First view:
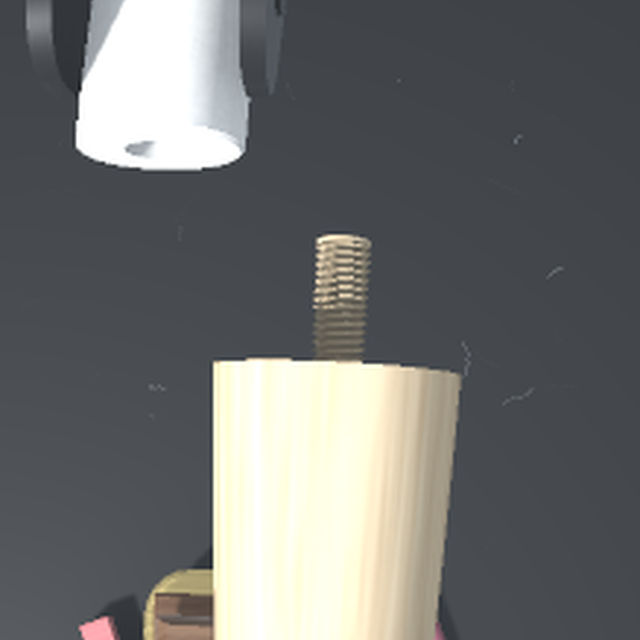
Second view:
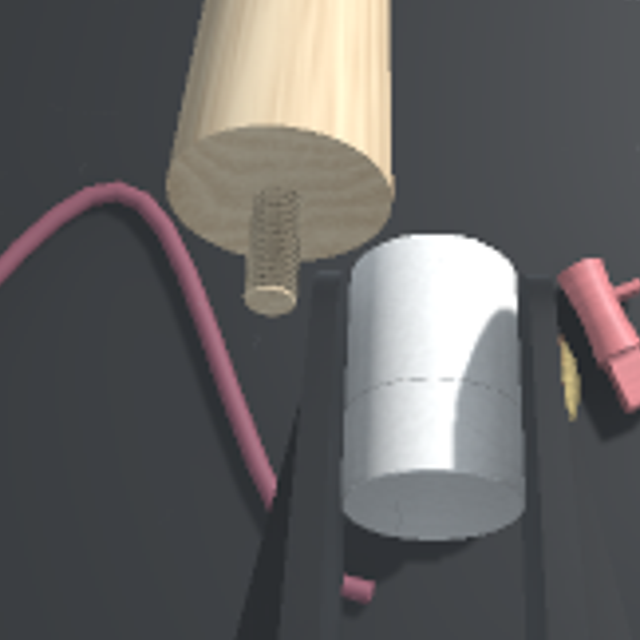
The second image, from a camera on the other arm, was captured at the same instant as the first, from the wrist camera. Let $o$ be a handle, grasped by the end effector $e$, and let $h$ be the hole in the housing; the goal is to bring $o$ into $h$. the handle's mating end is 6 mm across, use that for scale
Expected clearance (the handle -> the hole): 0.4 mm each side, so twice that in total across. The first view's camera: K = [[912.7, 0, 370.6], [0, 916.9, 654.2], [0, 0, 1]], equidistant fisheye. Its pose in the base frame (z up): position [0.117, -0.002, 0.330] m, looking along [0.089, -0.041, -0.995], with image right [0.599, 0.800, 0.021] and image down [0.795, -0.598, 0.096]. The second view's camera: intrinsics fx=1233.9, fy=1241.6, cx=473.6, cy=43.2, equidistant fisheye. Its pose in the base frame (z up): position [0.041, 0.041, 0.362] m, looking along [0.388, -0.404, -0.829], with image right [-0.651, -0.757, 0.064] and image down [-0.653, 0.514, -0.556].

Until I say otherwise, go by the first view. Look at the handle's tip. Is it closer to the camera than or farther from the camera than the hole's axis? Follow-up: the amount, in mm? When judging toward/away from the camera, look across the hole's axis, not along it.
farther, 12 mm
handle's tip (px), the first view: (344, 240)
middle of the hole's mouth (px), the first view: (160, 150)
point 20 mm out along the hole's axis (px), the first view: (145, 355)
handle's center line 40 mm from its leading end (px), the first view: (325, 602)
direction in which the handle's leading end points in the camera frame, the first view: [0.05, -0.96, -0.26]
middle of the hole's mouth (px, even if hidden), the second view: (433, 279)
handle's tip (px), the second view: (269, 302)
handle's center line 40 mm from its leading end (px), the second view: (294, 37)
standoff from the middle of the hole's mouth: 6 mm
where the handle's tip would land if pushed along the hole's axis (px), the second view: (265, 348)
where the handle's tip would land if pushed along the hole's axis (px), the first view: (347, 188)
